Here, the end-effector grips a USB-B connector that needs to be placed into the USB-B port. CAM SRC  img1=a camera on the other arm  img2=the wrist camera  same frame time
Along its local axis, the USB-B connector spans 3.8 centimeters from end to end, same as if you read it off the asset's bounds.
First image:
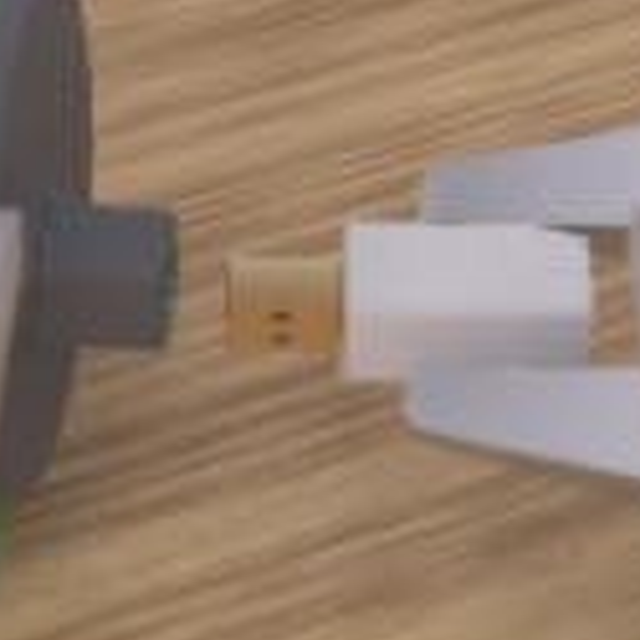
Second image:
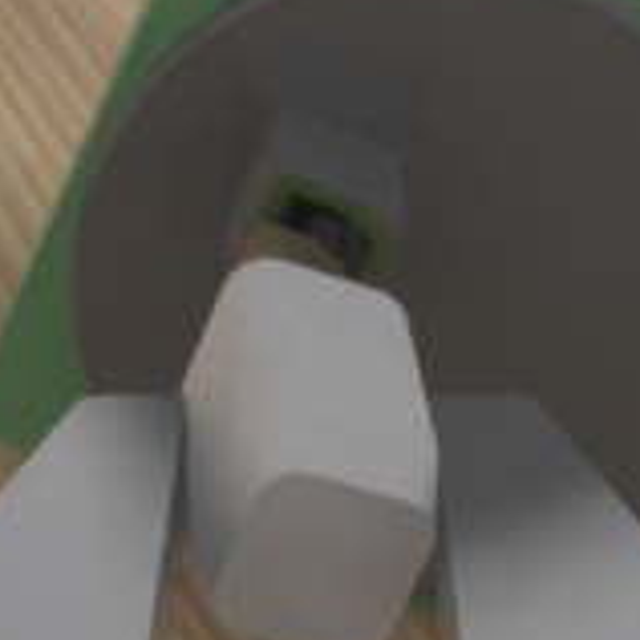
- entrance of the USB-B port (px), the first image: (170, 281)
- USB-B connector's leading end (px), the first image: (227, 301)
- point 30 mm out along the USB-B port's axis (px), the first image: (452, 299)
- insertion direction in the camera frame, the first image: [-1.00, -0.06, 0.06]
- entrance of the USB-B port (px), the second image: (313, 256)
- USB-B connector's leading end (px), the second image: (282, 278)
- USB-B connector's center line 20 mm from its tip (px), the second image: (301, 416)
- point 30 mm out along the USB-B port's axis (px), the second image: (312, 447)
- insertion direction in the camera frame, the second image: [-0.02, -0.41, 0.91]
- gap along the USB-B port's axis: 6.5 mm
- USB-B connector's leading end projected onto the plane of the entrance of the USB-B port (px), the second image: (283, 242)
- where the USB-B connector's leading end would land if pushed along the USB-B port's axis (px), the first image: (166, 297)

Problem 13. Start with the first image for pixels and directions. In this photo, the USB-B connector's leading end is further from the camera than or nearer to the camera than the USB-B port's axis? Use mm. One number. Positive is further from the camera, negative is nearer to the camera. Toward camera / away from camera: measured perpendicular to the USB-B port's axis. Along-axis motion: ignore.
-2.0

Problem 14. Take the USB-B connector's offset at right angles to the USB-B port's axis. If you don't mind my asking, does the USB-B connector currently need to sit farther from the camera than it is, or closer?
farther

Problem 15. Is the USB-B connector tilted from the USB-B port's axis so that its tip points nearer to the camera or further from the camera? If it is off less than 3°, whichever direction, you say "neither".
nearer

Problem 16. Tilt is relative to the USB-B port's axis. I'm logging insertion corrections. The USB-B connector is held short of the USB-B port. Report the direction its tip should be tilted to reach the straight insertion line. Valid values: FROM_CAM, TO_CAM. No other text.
FROM_CAM

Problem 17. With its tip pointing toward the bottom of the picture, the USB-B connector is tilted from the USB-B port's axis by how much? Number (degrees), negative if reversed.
3

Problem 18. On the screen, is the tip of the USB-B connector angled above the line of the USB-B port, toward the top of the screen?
No
